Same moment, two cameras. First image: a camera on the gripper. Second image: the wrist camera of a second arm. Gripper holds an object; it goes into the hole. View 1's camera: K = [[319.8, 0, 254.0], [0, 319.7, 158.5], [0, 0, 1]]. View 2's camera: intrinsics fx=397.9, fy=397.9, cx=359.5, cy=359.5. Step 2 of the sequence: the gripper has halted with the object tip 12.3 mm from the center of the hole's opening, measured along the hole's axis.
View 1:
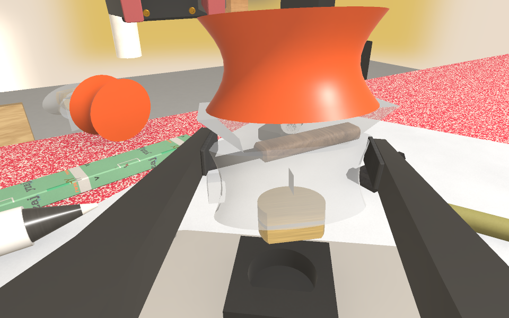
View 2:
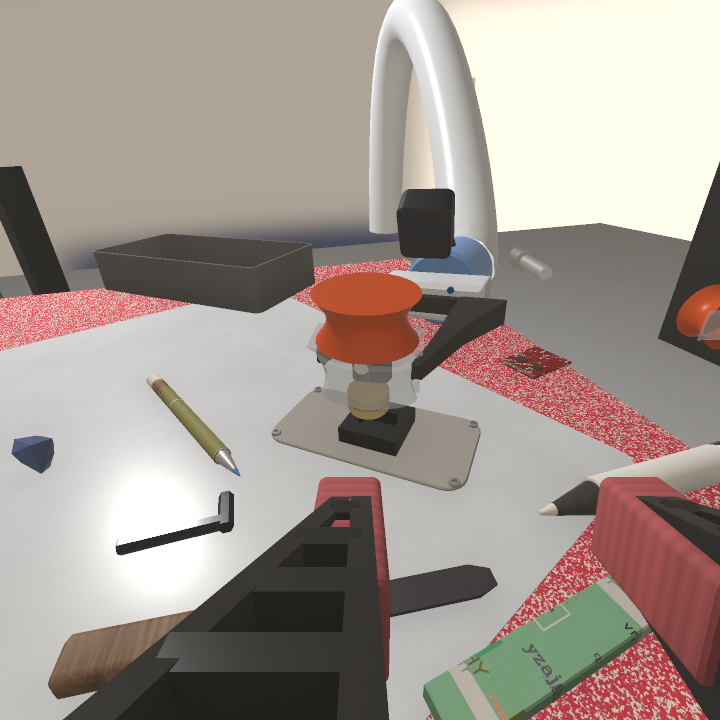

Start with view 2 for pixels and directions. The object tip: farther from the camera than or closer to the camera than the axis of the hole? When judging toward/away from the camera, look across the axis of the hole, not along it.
closer

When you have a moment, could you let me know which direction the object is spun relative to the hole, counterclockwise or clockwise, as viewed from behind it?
Counterclockwise

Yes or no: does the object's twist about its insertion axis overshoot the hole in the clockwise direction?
No

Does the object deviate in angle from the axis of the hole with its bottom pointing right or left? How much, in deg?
left, 0.3 degrees

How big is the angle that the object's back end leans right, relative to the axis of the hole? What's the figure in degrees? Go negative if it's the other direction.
0.3

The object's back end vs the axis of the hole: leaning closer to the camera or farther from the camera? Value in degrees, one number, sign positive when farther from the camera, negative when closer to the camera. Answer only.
-6.6

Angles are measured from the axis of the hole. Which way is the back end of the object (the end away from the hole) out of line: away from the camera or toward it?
Toward it

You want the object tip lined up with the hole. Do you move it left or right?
right

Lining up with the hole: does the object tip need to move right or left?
right
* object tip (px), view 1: (291, 230)
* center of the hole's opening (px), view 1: (282, 272)
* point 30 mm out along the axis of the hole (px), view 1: (285, 201)
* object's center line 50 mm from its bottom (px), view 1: (291, 86)
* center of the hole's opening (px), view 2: (377, 417)
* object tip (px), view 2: (368, 406)
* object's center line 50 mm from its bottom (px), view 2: (366, 328)
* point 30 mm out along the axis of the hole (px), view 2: (377, 372)
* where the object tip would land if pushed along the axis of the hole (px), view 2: (369, 424)
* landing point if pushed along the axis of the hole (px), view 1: (289, 257)

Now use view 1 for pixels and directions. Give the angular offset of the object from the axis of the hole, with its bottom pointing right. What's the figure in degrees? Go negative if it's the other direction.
2.9
